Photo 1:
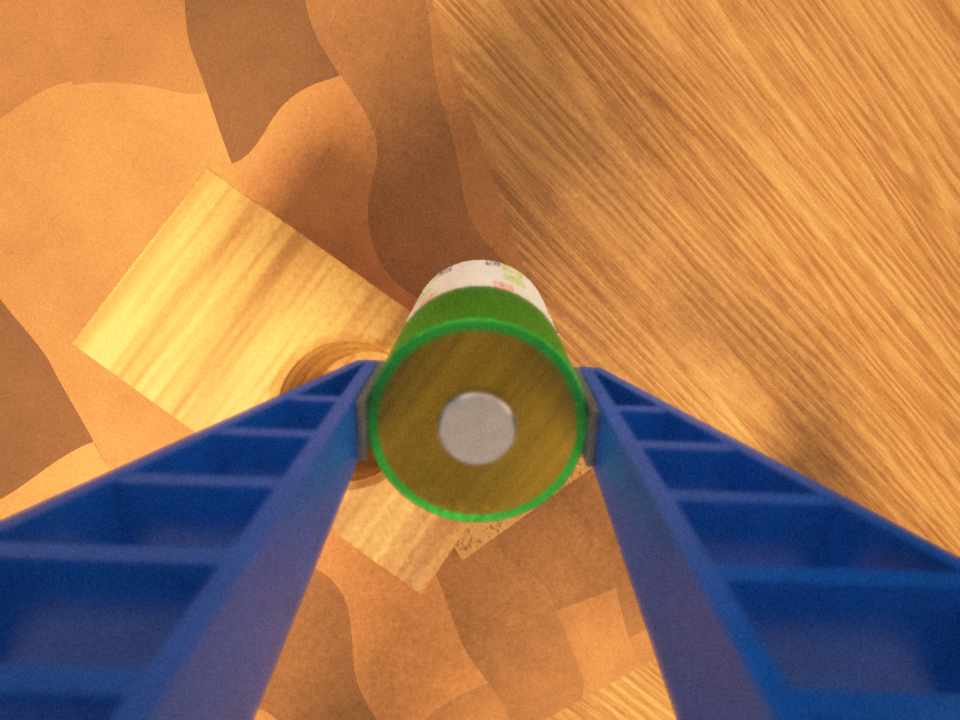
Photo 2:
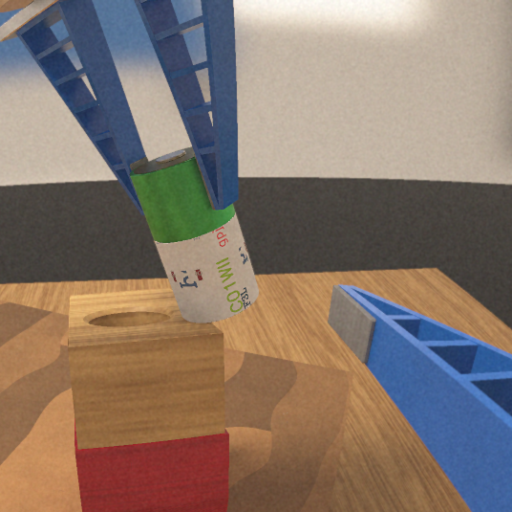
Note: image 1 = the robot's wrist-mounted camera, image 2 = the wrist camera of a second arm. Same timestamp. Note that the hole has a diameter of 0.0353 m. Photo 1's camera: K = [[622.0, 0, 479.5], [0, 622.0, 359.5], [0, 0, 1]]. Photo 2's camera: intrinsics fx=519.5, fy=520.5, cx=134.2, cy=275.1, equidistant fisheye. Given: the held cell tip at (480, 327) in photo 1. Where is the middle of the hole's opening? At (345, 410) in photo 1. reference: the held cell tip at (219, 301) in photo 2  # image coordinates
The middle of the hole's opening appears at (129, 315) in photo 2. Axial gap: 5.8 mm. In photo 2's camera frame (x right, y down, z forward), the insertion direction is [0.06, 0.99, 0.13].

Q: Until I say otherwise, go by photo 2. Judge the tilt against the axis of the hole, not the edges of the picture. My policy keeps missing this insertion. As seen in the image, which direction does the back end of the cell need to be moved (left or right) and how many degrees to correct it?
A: Right, 16 degrees

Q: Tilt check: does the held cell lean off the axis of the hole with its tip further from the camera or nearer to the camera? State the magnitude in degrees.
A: Further, 14°

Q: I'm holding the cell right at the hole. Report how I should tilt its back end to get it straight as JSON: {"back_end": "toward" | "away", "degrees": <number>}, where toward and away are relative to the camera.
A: {"back_end": "away", "degrees": 14}

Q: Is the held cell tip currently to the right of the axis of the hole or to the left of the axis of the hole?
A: Right

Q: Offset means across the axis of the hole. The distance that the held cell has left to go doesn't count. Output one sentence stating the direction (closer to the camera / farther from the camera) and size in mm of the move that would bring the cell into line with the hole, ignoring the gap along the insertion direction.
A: Move it 8.8 mm farther from the camera.

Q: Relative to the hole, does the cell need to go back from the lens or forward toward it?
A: Back from the lens, 8.8 mm.
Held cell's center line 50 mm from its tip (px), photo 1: (477, 400)
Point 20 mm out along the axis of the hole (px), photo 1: (328, 411)
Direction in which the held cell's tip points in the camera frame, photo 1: [0.01, -0.29, 0.96]
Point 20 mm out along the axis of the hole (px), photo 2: (126, 269)
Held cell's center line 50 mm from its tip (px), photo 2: (180, 186)
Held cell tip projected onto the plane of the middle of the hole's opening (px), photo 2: (220, 315)
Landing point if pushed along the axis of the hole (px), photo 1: (479, 330)

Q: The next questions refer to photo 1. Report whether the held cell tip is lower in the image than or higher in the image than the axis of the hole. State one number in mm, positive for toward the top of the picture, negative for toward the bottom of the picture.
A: 20.1

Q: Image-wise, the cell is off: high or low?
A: High
